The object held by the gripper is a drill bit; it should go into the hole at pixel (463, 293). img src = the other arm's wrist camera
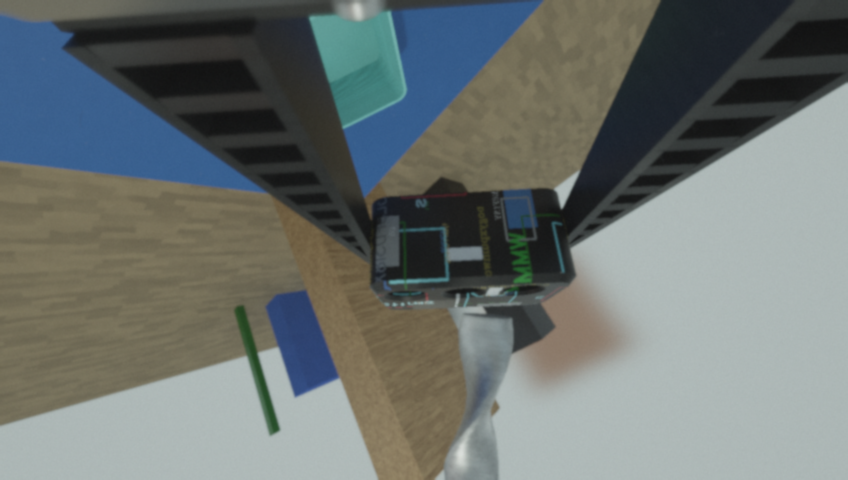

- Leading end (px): (487, 315)
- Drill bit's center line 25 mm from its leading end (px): (474, 437)
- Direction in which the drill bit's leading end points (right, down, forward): [0.11, -0.99, 0.05]
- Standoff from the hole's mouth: 11.7 mm
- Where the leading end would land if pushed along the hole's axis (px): (481, 262)
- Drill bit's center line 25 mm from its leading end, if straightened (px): (503, 457)
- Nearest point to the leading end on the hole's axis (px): (466, 332)
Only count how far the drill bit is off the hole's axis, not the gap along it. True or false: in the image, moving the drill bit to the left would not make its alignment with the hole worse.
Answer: True
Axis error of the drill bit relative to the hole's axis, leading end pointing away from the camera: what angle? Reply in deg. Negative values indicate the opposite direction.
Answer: -18
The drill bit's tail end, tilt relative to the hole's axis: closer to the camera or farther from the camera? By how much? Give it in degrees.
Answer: Farther, 18 degrees
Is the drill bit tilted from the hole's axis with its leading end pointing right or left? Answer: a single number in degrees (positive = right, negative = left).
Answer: +11
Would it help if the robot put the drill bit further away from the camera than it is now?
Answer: Yes
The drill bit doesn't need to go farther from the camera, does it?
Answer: Yes, it does.
